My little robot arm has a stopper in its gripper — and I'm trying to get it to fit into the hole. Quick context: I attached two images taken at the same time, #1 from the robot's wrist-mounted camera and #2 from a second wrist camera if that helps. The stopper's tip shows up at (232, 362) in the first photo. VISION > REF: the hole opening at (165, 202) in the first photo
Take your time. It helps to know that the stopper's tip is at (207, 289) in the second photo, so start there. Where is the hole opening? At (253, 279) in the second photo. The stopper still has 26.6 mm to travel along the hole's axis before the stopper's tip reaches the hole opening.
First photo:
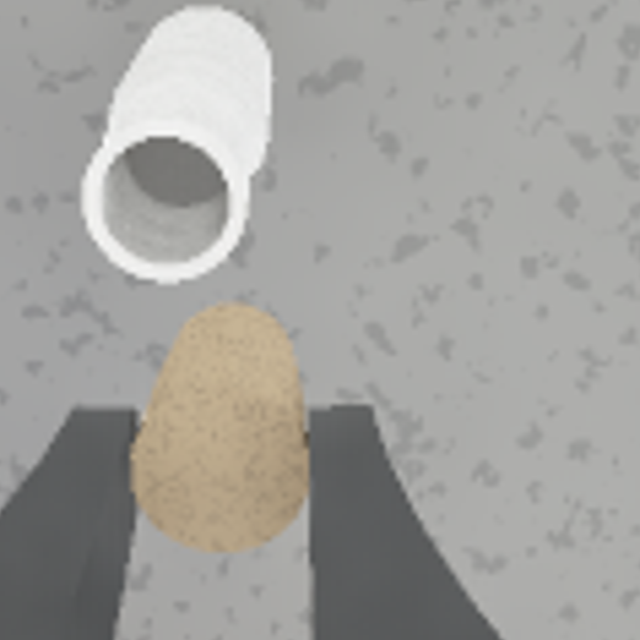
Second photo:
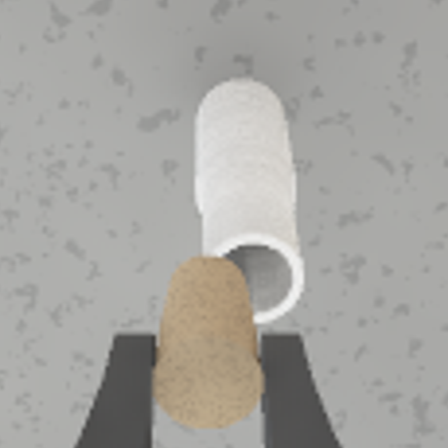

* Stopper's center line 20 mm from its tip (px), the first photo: (225, 428)
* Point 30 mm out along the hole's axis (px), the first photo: (143, 268)
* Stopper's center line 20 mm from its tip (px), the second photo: (207, 347)
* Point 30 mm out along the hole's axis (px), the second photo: (258, 356)
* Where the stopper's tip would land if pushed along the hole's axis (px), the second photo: (207, 227)
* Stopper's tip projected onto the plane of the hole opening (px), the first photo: (240, 292)
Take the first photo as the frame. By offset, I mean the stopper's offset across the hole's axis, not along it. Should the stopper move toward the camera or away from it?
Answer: toward
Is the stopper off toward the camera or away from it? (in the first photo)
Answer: away
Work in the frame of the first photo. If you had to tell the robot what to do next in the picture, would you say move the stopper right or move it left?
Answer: I'd say move it left.
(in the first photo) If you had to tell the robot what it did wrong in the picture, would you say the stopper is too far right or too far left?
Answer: I'd say it's too far right.
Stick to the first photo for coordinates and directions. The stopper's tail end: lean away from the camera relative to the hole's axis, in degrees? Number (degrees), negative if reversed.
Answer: 0
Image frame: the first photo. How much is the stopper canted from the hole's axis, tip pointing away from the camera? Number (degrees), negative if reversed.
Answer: 0
